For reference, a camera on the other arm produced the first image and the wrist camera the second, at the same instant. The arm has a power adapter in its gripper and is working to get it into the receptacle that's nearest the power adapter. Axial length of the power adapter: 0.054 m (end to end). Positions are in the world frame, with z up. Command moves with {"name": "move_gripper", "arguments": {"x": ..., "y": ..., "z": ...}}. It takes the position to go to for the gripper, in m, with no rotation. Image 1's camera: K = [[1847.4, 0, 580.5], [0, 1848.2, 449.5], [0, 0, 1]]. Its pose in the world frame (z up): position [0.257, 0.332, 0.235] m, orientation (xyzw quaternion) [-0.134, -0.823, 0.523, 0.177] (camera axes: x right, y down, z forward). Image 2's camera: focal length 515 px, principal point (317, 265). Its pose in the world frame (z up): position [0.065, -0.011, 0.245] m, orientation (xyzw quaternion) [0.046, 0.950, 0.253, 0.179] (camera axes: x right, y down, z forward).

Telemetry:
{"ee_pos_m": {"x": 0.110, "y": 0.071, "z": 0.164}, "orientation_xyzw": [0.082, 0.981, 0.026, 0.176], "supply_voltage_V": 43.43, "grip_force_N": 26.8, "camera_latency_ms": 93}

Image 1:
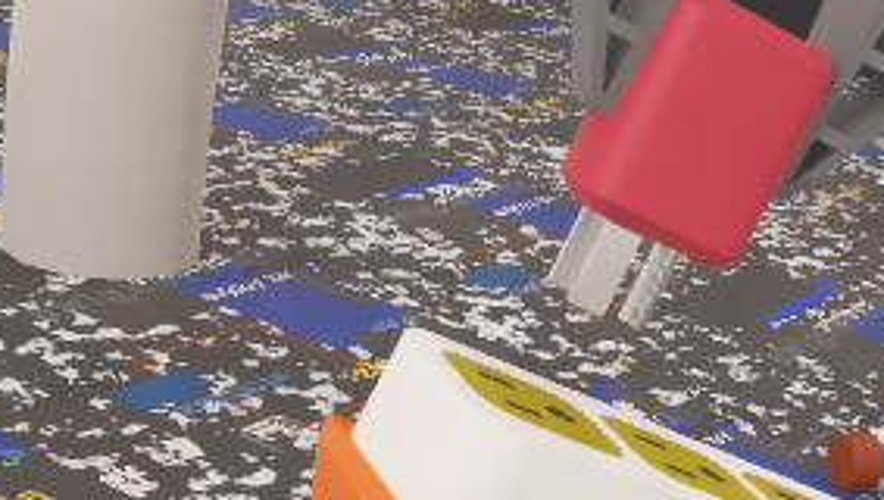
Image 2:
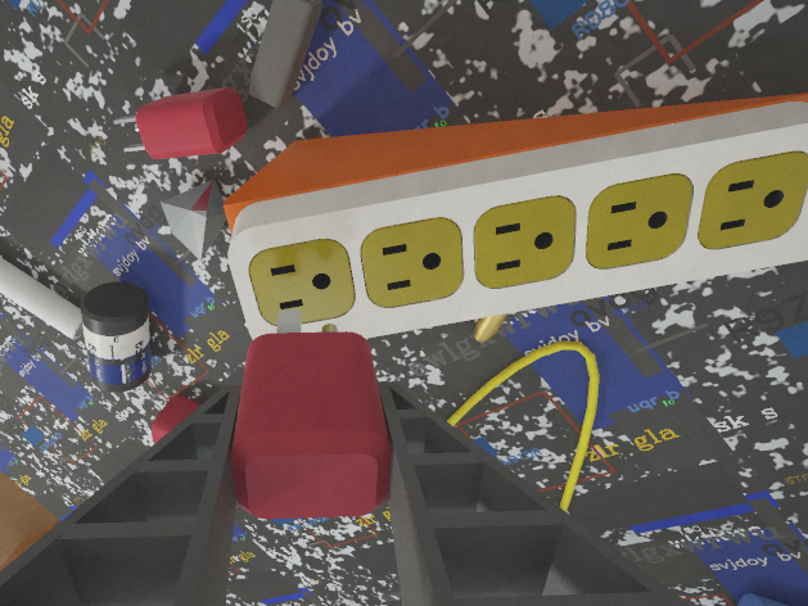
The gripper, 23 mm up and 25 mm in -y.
{"name": "move_gripper", "arguments": {"x": 0.110, "y": 0.046, "z": 0.187}}
